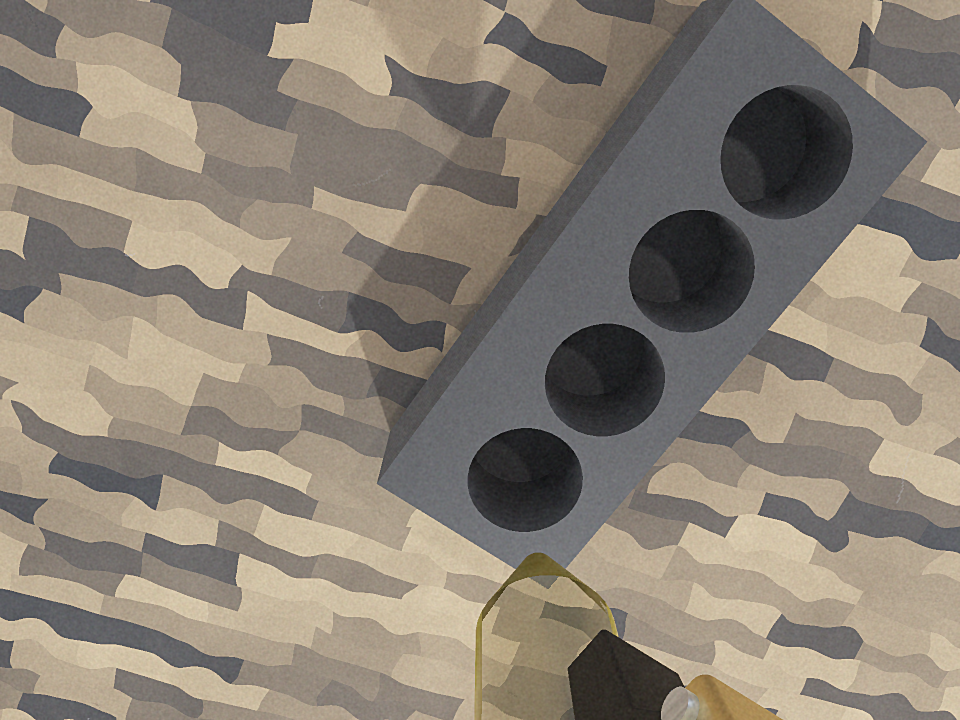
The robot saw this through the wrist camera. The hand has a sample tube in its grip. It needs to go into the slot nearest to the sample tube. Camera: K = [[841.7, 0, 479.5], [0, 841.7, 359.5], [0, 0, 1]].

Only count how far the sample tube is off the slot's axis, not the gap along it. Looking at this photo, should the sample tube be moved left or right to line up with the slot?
It should be moved left.
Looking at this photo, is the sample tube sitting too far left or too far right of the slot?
It's sitting too far right.
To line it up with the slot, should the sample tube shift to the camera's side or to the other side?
the camera's side
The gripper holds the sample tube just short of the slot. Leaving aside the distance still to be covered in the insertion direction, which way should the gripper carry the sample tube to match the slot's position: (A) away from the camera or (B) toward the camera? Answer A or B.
B
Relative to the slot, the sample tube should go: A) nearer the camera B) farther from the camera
A
